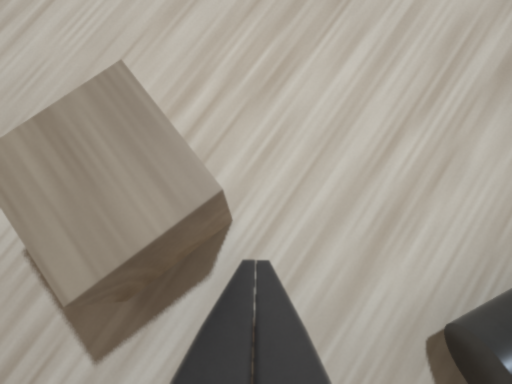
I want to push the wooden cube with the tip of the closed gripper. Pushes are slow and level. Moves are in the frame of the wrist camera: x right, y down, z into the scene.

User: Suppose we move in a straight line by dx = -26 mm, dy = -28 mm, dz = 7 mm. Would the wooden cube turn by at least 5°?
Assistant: Yes

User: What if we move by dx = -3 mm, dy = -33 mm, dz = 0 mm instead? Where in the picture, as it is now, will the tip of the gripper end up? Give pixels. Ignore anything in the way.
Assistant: (245, 155)

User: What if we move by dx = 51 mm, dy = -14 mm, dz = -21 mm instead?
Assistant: (485, 234)

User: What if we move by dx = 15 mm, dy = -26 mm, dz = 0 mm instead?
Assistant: (310, 179)

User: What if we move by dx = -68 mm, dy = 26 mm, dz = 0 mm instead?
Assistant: (7, 370)

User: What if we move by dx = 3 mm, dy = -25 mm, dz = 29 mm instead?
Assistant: (263, 185)

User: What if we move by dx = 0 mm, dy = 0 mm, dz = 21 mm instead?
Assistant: (255, 262)

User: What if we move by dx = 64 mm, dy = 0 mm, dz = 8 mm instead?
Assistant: (474, 270)
